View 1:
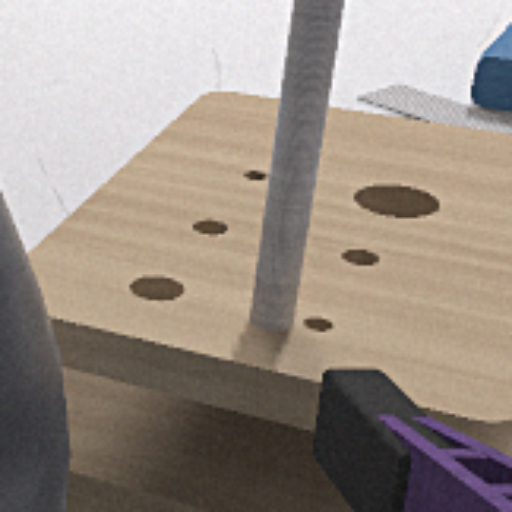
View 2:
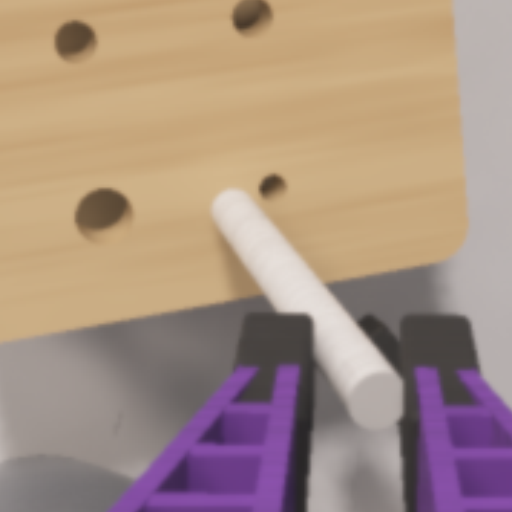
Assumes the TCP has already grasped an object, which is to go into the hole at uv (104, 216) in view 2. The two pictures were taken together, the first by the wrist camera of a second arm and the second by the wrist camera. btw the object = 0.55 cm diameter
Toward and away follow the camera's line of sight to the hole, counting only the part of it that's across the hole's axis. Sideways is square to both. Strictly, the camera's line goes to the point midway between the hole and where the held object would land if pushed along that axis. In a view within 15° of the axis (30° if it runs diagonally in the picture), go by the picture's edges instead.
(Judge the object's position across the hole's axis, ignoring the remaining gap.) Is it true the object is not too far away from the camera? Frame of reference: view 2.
No

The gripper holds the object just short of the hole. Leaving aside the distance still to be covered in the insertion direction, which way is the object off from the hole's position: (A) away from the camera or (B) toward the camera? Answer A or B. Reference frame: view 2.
A

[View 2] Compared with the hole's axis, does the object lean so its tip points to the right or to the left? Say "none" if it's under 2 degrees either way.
none
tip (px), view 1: (271, 320)
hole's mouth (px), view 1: (157, 288)
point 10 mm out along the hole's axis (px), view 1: (163, 218)
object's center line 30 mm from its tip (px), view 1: (305, 89)
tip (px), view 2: (233, 210)
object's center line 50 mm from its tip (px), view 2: (339, 349)
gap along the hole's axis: 0.2 mm
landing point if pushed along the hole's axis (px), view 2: (232, 210)
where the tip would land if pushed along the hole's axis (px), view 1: (271, 321)

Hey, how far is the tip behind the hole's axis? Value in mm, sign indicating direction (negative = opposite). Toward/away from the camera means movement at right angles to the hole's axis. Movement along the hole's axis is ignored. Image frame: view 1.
-6.2

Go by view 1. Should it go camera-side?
No.
